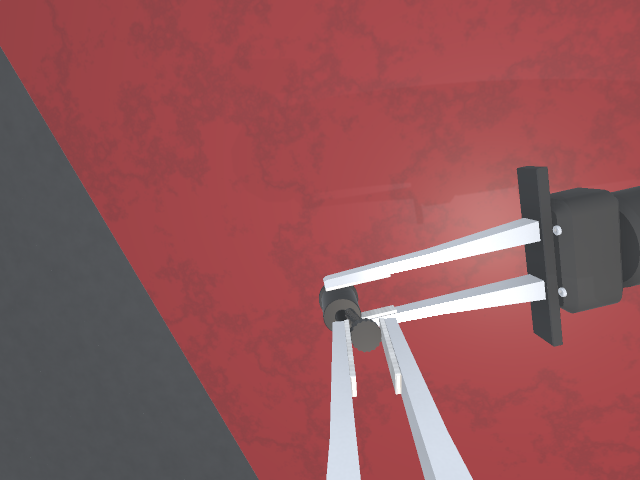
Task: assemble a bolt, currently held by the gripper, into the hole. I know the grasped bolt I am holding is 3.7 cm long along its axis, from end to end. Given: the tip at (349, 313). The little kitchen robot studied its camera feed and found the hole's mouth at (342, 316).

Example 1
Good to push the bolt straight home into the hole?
Not yet. Tilt the bolt's rear end 5° left and 8° farther from the camera, pivoting on its tip. Move the bolt 4 mm left and 5 mm farther from the camera. Then push it straight in.
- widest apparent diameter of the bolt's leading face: 10 px
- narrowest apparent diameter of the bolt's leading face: 10 px
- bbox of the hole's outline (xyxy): [336, 310, 348, 322]
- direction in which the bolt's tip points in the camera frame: [-0.09, -0.05, 0.99]
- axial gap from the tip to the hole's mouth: 10 mm
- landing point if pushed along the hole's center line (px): (347, 305)
